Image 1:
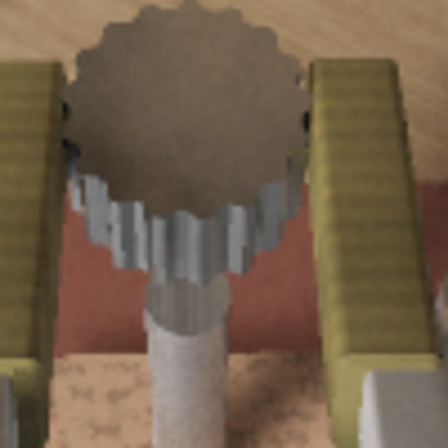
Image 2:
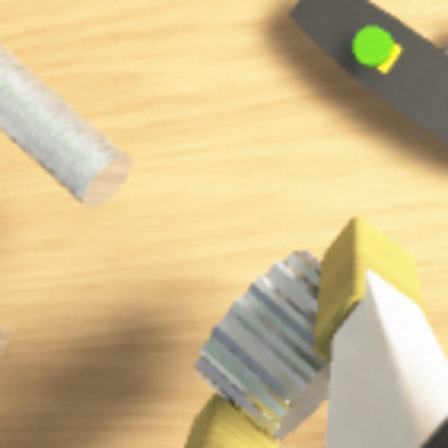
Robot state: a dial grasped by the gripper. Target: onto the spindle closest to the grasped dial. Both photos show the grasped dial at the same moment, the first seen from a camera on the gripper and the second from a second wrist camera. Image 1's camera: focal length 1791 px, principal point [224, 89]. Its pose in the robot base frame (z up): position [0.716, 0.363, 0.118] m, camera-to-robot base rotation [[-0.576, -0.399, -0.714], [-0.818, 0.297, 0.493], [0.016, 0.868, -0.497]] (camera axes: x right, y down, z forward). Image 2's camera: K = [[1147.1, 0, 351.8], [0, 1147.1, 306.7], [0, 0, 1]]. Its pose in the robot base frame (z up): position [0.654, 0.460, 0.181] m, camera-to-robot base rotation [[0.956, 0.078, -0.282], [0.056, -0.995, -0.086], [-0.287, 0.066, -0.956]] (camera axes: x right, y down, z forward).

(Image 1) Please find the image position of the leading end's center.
[186, 178]
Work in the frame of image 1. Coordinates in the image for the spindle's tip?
[187, 295]
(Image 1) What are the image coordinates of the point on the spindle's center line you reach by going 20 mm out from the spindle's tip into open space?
[187, 208]
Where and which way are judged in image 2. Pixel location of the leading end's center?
[252, 312]
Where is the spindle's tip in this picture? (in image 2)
[107, 182]
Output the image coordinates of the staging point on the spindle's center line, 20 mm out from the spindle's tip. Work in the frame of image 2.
[218, 281]
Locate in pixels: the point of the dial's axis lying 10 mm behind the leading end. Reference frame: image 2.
[311, 364]
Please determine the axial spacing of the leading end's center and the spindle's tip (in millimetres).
26 mm
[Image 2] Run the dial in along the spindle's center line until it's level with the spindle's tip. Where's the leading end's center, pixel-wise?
[107, 182]
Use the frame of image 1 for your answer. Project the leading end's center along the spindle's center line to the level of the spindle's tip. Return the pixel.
[187, 295]
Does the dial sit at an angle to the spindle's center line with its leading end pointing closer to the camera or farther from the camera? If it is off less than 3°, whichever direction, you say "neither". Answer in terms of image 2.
neither
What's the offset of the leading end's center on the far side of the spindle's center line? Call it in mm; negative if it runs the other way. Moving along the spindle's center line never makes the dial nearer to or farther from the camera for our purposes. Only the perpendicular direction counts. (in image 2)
0
